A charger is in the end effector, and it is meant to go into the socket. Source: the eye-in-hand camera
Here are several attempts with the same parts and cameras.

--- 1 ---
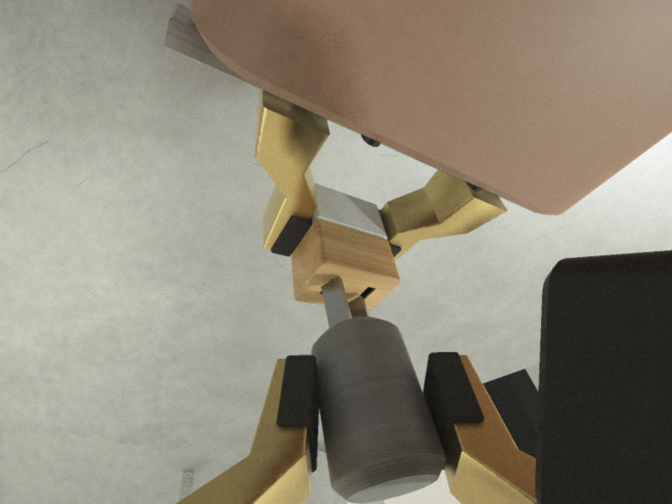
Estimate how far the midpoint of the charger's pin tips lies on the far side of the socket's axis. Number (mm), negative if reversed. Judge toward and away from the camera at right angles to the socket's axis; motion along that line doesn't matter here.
-1.4
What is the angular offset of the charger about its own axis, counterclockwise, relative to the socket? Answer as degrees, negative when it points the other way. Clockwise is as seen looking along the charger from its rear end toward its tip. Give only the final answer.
-28
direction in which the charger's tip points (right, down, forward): [-0.18, -0.70, 0.69]

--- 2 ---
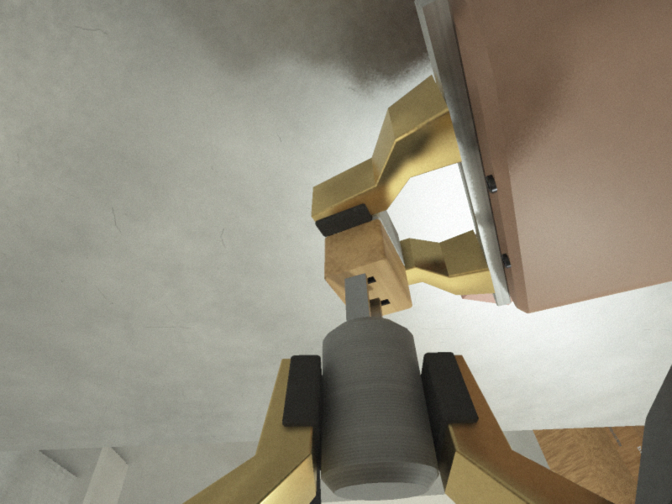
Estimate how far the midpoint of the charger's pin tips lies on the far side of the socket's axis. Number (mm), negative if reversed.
-5.6
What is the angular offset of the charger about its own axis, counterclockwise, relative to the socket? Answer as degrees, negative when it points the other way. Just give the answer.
-3
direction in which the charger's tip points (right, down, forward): [-0.02, -0.73, 0.69]
